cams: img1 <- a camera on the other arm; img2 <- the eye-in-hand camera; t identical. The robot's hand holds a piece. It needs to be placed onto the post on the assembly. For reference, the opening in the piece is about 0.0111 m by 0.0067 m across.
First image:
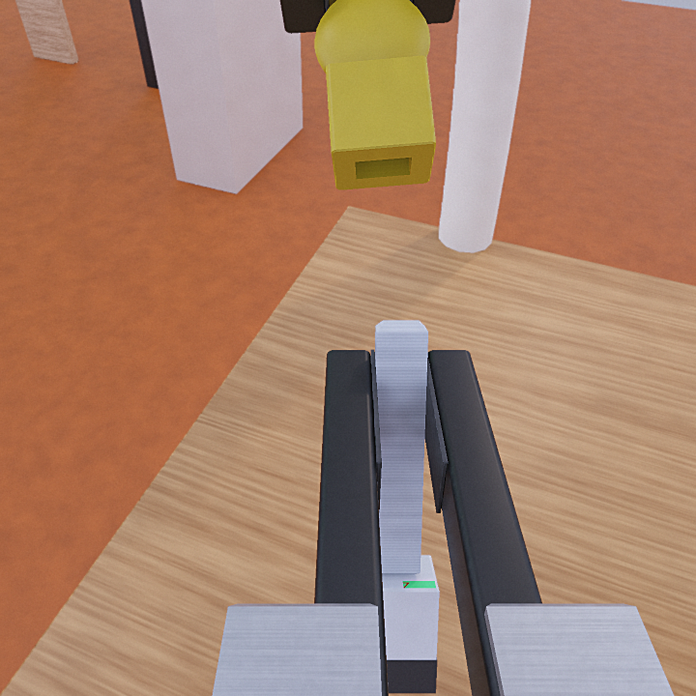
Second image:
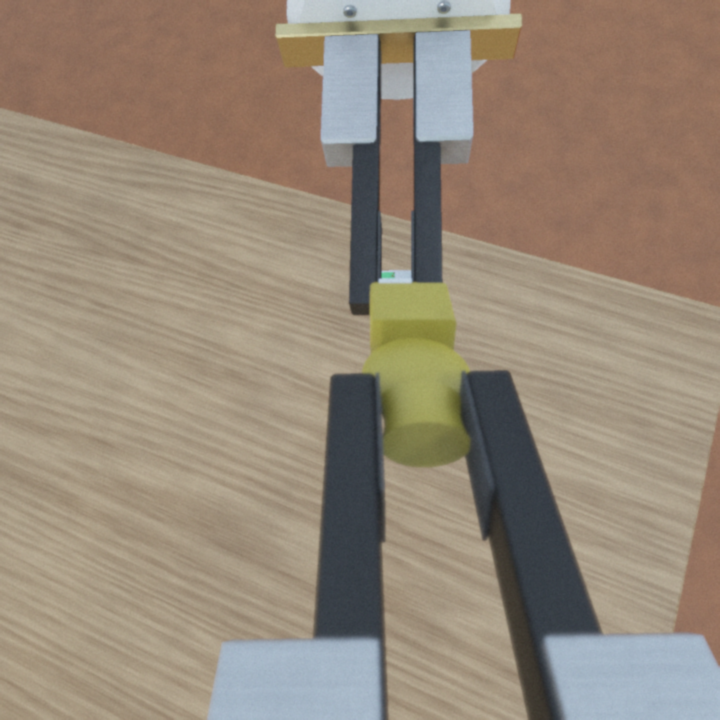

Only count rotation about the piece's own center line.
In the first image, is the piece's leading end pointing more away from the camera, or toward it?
Toward
